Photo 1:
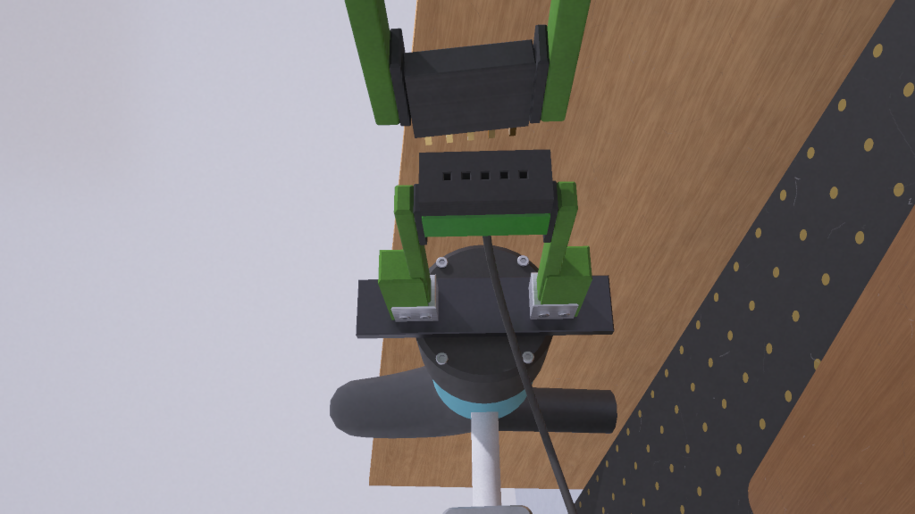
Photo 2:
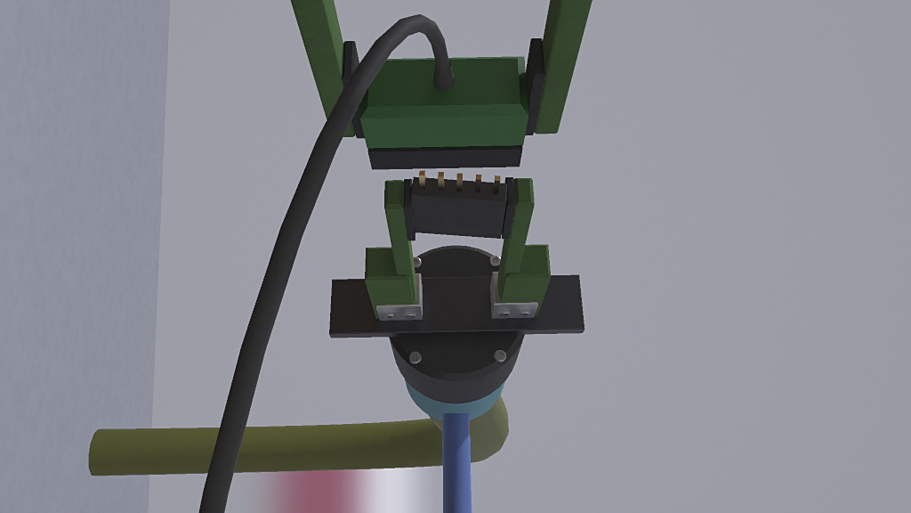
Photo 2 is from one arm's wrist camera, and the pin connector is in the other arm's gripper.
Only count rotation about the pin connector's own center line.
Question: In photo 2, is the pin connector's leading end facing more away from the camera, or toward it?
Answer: toward

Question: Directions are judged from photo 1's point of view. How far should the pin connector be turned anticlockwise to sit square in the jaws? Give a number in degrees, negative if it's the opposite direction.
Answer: -6

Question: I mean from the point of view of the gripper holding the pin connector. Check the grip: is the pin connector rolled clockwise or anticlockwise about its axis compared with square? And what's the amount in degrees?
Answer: anticlockwise, 6°

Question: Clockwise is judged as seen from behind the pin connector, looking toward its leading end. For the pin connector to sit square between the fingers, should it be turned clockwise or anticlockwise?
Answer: clockwise
